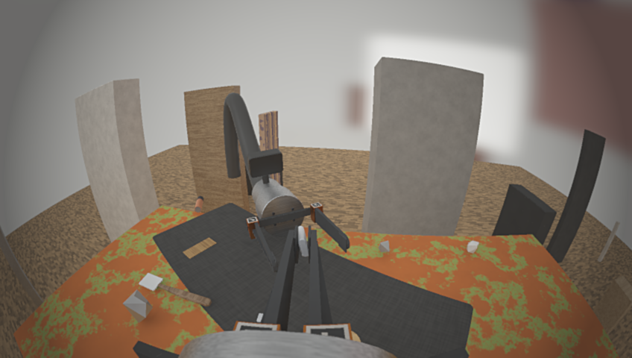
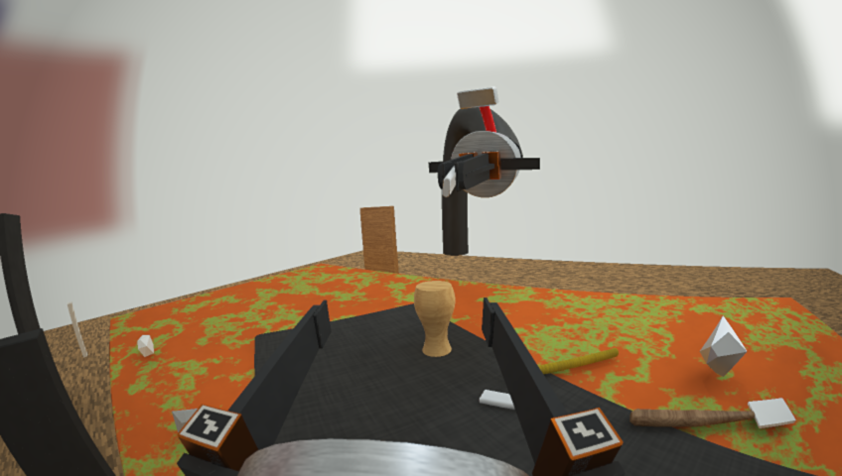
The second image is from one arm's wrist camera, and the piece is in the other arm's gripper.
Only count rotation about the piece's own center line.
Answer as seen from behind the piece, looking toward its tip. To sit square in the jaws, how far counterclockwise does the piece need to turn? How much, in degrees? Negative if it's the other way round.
-13
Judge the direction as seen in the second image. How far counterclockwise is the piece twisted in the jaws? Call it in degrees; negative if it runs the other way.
-13
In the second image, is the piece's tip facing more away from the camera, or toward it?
toward
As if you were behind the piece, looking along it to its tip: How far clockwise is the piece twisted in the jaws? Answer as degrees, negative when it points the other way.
-13
